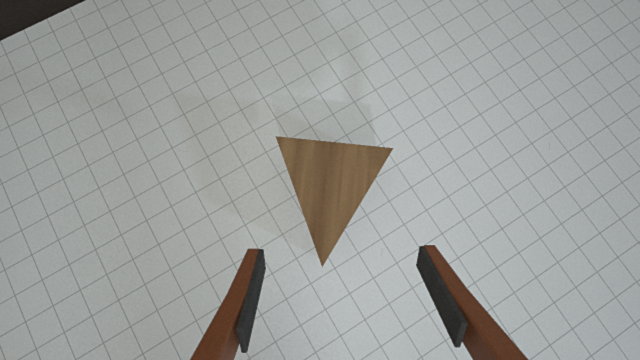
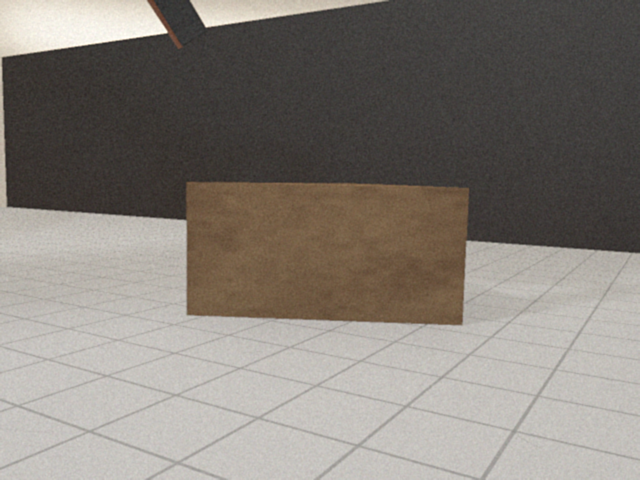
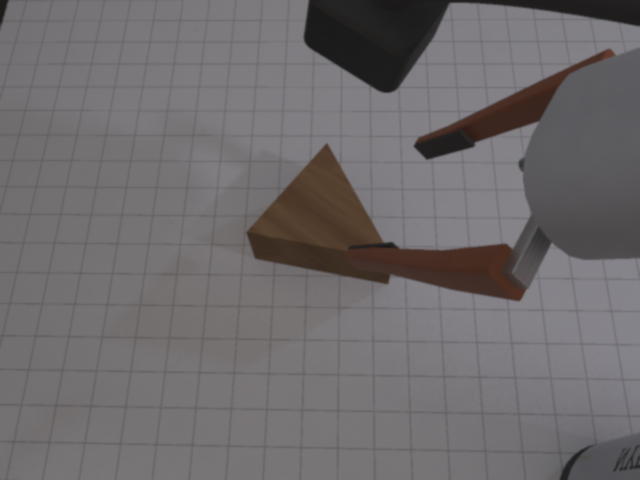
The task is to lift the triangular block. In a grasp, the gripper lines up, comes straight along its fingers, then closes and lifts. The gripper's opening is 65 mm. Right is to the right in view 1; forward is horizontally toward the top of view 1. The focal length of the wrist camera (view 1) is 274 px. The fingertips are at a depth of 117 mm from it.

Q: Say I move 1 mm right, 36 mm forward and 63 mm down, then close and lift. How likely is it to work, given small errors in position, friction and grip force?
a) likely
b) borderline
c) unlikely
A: b

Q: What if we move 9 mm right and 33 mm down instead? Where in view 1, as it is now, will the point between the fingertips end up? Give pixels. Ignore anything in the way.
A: (353, 250)

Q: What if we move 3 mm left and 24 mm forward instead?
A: (332, 200)

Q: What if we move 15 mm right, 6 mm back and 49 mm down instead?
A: (359, 258)

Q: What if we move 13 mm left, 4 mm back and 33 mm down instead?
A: (311, 257)
